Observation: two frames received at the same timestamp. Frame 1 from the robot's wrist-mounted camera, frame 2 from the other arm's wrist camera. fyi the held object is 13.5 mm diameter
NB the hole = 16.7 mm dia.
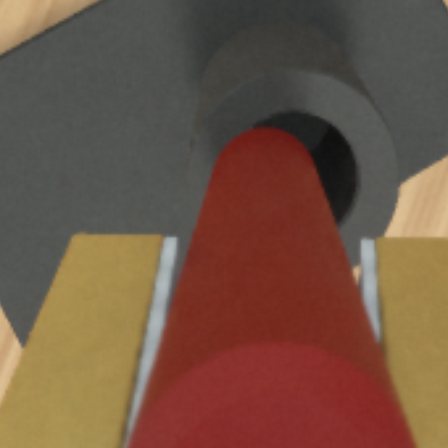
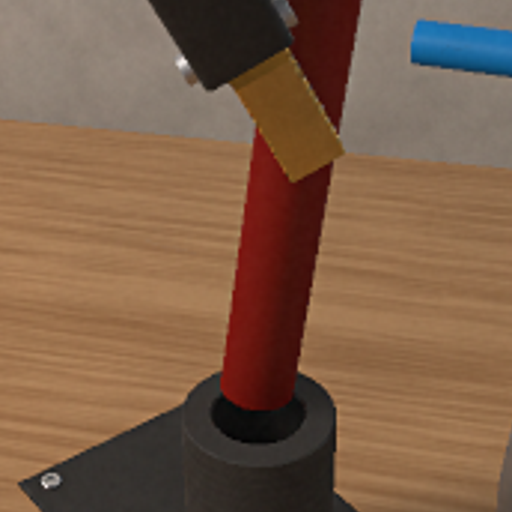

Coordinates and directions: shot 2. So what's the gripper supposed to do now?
Tilt the held object's rear end 7 degrees left and 2 degrees toward the camera, pivoting on its tip. Shift the held object 0.39 cm toward the camera. Then push it straight in.
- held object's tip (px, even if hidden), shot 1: [264, 181]
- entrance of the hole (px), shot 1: [294, 178]
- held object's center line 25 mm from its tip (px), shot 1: [264, 219]
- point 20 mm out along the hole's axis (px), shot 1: [304, 232]
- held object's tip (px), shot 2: [255, 394]
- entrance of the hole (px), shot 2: [258, 411]
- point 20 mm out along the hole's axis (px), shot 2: [258, 322]
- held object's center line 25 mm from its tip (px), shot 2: [273, 279]
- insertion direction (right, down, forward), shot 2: [0.05, 0.81, 0.58]
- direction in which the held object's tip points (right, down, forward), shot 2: [-0.08, 0.83, 0.55]
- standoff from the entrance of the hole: 0.09 cm
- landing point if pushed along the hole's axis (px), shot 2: [255, 397]
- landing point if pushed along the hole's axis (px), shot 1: [263, 179]
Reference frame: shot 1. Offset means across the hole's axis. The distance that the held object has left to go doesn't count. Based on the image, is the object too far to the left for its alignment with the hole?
Yes
